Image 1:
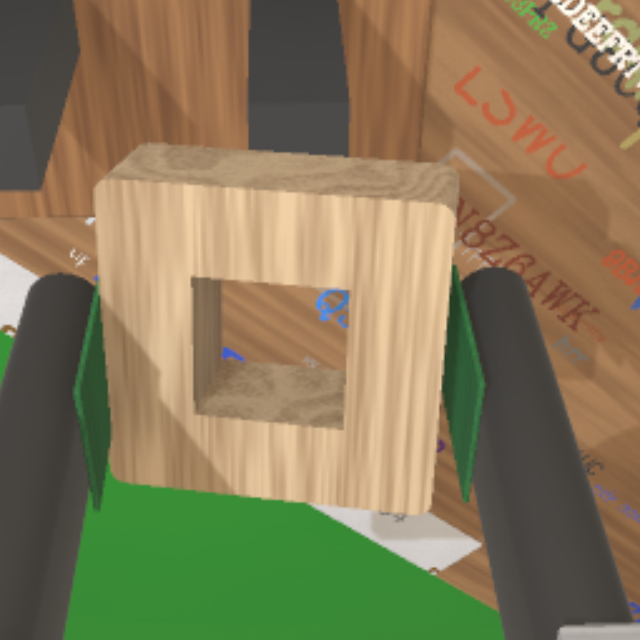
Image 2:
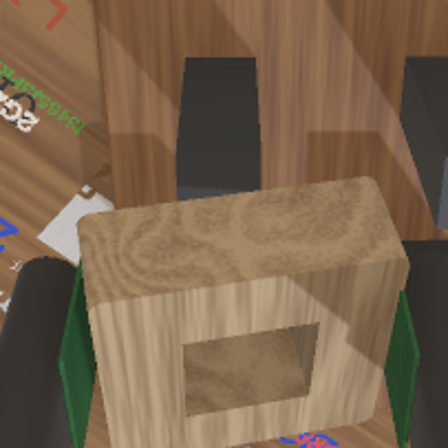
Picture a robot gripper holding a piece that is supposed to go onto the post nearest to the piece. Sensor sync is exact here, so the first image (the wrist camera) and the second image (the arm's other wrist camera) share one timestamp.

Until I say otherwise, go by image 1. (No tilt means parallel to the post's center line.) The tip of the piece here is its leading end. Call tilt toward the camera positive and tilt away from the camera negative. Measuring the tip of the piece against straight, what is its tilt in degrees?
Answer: -16.6°

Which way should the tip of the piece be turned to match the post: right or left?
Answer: Left

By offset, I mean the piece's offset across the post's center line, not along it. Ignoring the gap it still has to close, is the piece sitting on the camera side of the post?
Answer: No

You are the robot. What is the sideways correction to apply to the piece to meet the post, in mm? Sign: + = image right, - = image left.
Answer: +2 mm

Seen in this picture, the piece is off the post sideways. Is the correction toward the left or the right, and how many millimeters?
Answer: Toward the right, 2 mm
